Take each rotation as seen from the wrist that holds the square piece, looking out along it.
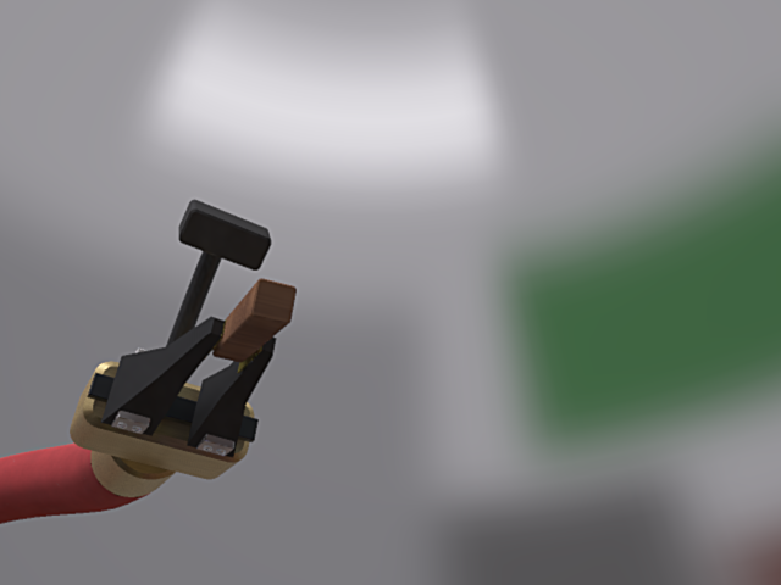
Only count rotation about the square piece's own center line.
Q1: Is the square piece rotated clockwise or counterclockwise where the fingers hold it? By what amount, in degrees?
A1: Clockwise, 4°
